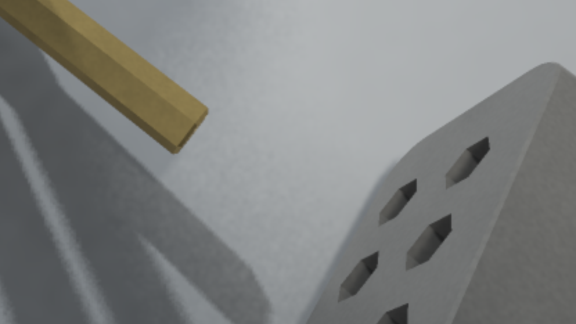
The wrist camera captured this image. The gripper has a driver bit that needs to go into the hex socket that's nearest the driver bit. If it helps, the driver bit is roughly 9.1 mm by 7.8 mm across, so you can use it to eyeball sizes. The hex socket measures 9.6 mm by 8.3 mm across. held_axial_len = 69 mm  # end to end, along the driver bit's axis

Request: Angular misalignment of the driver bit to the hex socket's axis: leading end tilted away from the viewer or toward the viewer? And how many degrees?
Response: 6° toward

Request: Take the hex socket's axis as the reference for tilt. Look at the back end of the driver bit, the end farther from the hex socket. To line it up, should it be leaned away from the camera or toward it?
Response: Toward it

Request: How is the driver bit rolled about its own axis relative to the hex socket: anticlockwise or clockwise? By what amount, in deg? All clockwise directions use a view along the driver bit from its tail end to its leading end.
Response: 16° clockwise

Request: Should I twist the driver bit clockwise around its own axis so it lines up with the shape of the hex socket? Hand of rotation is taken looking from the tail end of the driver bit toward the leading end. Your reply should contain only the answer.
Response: No

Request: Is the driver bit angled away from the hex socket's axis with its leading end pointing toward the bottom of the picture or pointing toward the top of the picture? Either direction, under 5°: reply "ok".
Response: ok

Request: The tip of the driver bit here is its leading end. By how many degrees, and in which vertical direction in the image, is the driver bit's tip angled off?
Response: 2° up
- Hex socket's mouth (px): (358,276)
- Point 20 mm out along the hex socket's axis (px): (245,181)
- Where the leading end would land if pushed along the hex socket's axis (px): (360,273)
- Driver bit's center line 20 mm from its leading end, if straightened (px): (90,47)
